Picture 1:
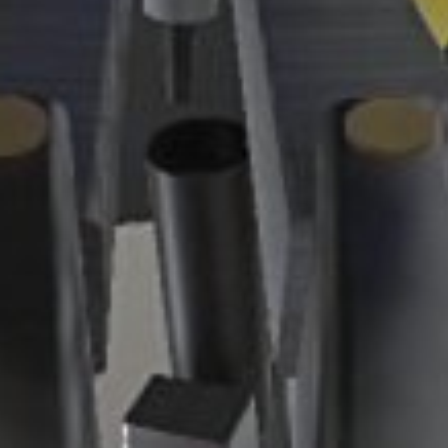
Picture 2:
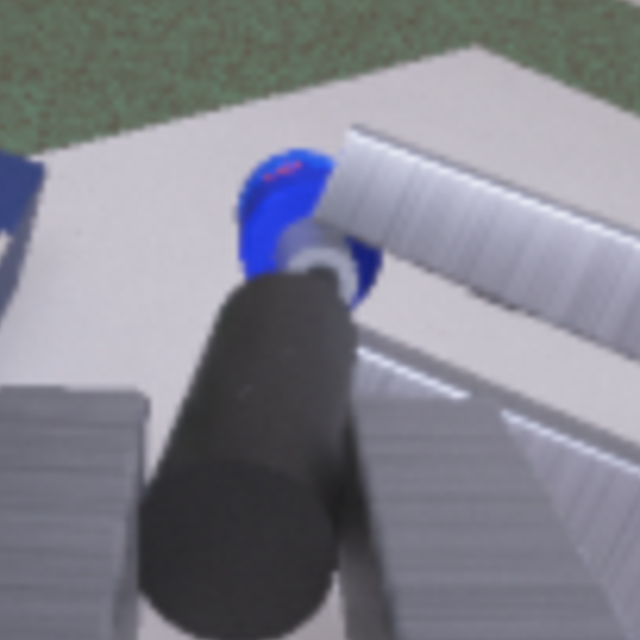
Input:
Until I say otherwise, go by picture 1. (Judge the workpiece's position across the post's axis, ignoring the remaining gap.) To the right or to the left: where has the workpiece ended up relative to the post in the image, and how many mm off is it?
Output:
To the right, 2.4 mm
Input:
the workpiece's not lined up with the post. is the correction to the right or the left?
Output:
to the left
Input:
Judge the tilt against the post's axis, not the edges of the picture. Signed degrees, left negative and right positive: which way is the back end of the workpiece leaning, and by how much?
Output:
+5°
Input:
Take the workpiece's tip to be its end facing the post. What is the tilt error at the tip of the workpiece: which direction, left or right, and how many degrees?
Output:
Left, 5°
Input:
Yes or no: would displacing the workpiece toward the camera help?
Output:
Yes
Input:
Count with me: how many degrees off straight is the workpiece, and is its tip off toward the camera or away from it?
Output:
4 degrees, toward the camera.
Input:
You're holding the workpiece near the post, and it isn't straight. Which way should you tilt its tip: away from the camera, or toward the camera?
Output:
away
